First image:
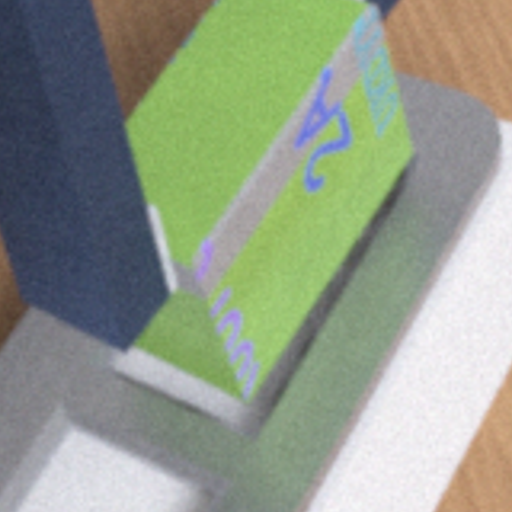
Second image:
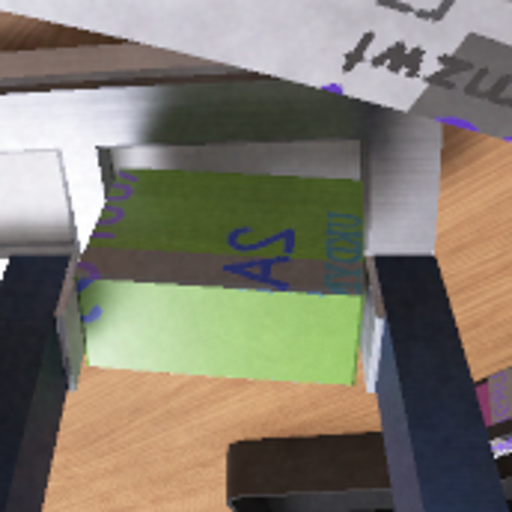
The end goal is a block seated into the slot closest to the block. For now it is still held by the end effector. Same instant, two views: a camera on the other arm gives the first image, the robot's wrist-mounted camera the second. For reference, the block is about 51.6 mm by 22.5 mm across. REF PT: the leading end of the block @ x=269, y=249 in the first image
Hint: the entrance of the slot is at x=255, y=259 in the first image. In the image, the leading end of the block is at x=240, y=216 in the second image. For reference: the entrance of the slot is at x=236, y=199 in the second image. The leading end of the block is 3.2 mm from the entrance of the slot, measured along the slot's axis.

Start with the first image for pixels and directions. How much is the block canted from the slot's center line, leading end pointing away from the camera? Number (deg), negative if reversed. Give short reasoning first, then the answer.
If it were straight, the block would be seen about 35° from end-on
It's seen about 34° from end-on
Its rear end leans 35 - 34 = 1° closer to the camera, so its leading end points farther from the camera
Answer: 1

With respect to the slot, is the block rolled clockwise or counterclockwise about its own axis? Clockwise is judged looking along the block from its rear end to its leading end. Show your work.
Across its leading end, its midline runs from x=187, y=370 to x=347, y=134
Matched to the slot, that would run from x=196, y=374 to x=337, y=131
So it's rolled about 4° clockwise
Answer: Clockwise

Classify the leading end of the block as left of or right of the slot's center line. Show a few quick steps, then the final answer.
Leading end at x=269, y=249, slot at x=255, y=259
Gap along the axis ≈ 3.2 mm
Pushed straight in, it lands at x=271, y=260
Its miss has a component of 15.5 px right
Scale that way ≈ 6.37 px/mm
Offset = 15.5 / 6.37 = 2.4 mm
Answer: Right

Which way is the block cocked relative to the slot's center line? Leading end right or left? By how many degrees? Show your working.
Leading end at x=269, y=249
30 mm back along its center line: x=232, y=141
If it were straight, that would be at x=242, y=135
The difference has a component of 11.4 px left
At about 6.83 px/mm, that's 11.4 / 6.83 = 1.7 mm
Its rear end leans asin(1.7 / 30) = 3° that way, so its leading end points right
Answer: Right, 3°

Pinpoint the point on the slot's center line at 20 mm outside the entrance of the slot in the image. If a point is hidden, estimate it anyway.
x=237, y=186

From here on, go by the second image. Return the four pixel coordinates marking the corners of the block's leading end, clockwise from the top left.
x=124, y=168, x=359, y=181, x=352, y=262, x=131, y=249

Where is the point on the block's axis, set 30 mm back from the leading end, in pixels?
x=223, y=301

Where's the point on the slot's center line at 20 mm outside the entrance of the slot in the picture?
x=231, y=253

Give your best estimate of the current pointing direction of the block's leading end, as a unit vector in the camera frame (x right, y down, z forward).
[0.11, -0.55, 0.83]

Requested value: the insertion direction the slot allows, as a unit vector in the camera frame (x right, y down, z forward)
[0.05, -0.57, 0.82]

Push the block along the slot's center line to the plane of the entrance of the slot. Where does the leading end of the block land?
x=241, y=208
